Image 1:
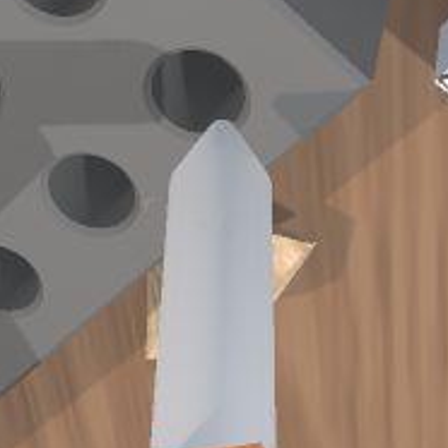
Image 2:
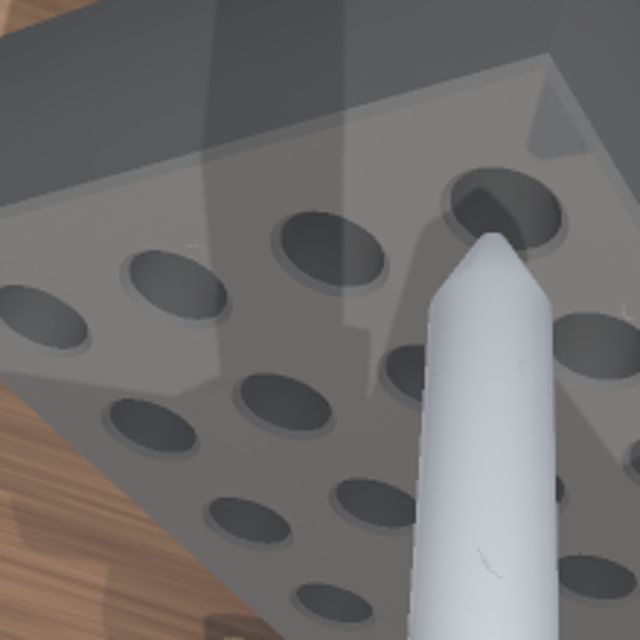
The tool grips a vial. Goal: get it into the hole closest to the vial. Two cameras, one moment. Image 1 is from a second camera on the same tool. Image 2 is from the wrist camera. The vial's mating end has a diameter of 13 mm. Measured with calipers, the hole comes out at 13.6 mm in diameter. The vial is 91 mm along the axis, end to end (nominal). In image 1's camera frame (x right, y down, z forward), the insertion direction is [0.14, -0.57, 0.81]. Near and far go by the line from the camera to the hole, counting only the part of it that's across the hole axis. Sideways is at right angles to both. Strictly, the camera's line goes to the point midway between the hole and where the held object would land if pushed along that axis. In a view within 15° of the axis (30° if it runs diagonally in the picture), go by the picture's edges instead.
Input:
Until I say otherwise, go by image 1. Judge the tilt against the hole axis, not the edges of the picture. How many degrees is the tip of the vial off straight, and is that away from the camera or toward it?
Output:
5°, toward the camera
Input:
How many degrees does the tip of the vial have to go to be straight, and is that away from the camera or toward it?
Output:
5°, away from the camera
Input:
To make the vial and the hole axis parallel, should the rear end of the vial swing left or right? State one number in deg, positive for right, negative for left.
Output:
-12
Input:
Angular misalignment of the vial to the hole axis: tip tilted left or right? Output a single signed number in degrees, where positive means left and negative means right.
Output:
+12
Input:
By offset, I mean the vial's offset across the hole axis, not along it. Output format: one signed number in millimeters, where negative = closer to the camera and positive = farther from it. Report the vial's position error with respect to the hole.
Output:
-2.9
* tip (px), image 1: (222, 128)
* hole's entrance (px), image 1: (196, 96)
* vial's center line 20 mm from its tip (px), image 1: (219, 235)
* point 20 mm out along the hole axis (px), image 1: (163, 172)
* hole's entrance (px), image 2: (504, 215)
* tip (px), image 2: (492, 243)
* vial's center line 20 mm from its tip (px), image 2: (489, 372)
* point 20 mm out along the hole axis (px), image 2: (464, 343)
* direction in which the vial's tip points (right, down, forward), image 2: [-0.03, -0.70, 0.71]
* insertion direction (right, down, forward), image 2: [0.18, -0.75, 0.63]
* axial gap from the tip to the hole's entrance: 9.8 mm
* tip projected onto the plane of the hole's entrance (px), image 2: (511, 182)
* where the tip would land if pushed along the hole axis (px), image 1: (235, 92)
